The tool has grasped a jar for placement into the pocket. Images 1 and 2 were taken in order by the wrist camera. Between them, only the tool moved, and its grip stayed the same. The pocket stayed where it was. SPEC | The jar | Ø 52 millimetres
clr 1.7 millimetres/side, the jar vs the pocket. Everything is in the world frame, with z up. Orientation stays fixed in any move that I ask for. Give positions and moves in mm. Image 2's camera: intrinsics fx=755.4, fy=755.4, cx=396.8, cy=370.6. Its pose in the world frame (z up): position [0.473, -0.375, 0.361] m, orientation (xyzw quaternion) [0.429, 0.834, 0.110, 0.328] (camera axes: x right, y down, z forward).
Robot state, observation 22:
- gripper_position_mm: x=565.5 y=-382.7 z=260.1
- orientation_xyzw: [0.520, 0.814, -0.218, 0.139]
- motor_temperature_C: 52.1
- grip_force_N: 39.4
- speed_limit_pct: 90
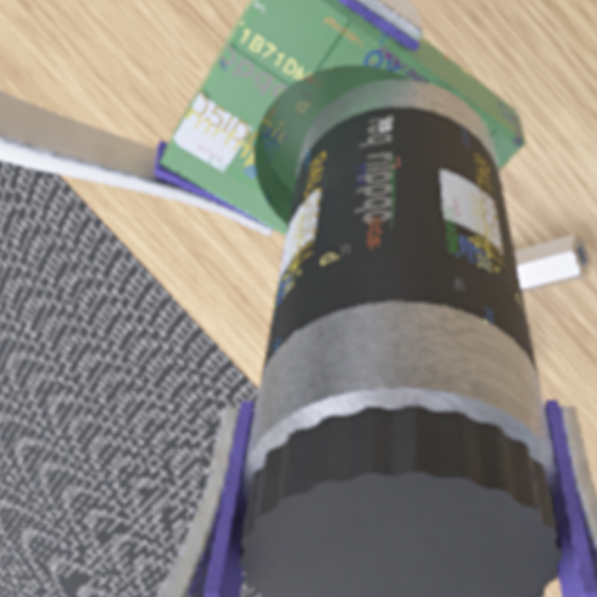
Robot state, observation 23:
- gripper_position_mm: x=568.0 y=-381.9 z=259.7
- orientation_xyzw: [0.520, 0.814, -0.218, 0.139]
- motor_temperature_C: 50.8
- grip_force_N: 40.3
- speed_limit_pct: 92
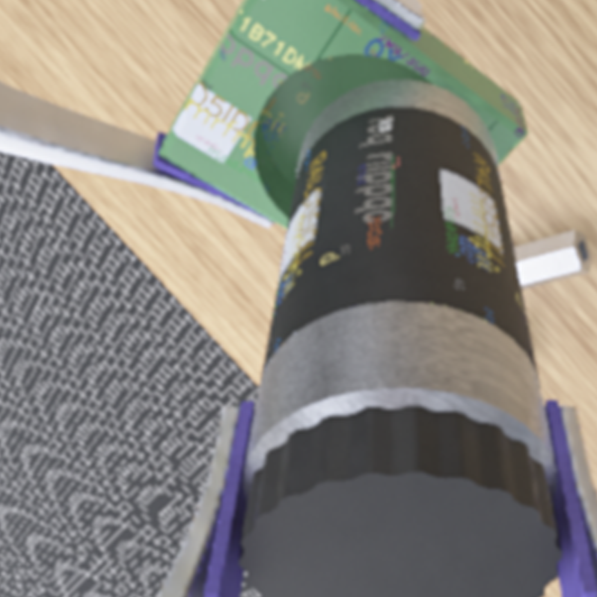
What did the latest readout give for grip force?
40.3 N
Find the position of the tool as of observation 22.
x=565.5 y=-382.7 z=260.1
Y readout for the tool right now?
-381.9
